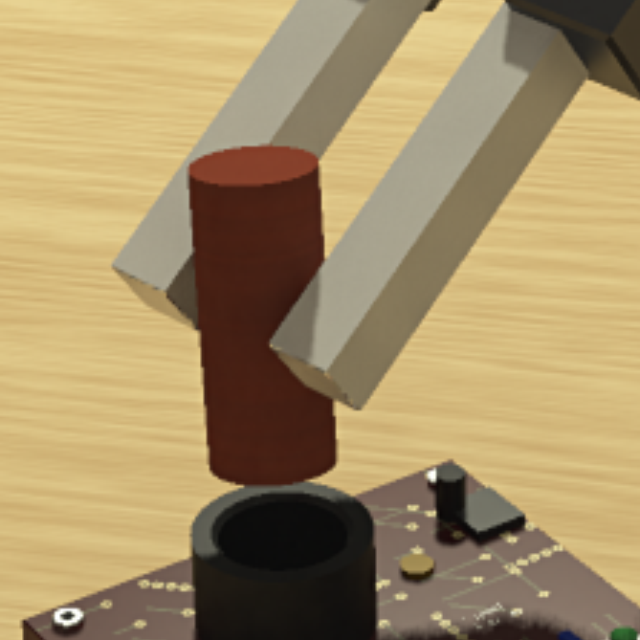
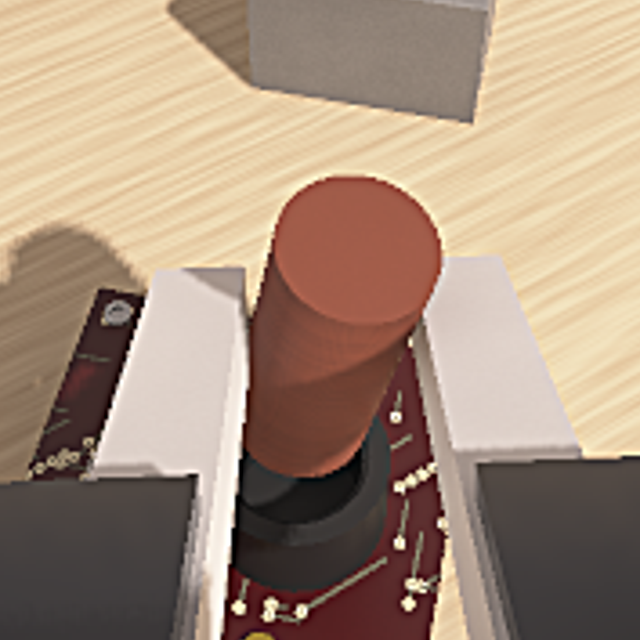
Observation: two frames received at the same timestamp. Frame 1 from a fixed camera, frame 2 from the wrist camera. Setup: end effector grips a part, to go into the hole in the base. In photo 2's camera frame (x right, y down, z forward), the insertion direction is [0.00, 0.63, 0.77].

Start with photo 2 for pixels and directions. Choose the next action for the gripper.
Swing the part's upper end 8.5° left and 6.8° away from the camera, pivoting on its tip. Move the part 0.7 mm left and 0.5 mm towards the camera. Then push it straight in.

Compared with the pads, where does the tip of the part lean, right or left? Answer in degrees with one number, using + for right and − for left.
-10.2
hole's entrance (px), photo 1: [282, 530]
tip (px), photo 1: [273, 462]
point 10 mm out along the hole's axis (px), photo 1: [279, 476]
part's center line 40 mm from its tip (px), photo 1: [256, 218]
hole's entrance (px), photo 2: [296, 456]
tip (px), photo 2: [300, 411]
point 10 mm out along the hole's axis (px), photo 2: [295, 423]
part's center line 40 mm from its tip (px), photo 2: [346, 281]
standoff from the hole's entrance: 12.5 mm
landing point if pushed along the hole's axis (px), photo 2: [300, 452]
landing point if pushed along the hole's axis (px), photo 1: [276, 530]
